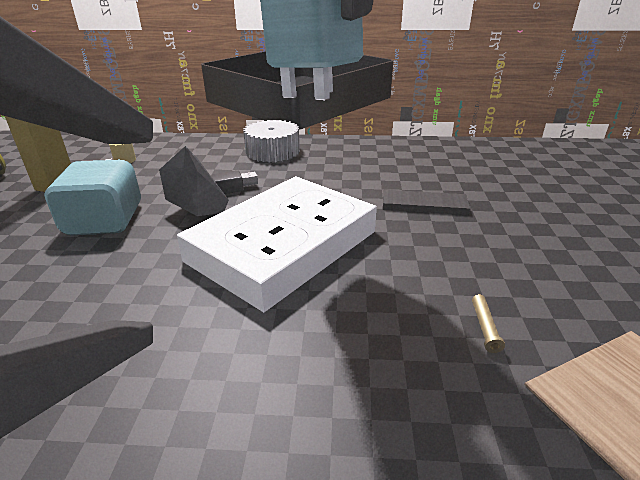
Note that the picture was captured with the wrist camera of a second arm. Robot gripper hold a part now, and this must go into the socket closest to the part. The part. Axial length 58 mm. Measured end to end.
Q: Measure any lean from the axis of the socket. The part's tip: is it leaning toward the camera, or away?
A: toward

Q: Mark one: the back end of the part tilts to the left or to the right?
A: left

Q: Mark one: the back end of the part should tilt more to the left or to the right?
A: right

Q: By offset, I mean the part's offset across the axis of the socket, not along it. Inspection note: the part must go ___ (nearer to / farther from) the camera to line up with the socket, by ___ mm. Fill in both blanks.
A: Farther from, 3.0 mm

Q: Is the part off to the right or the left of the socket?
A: It's off to the right.

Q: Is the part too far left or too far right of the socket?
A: right
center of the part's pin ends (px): (317, 95)
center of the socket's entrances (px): (316, 206)
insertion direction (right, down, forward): [0.01, 0.84, 0.55]
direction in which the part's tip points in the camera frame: [0.07, 0.89, 0.45]
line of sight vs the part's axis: 81°
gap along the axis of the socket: 69.0 mm
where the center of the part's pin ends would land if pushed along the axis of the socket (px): (318, 209)
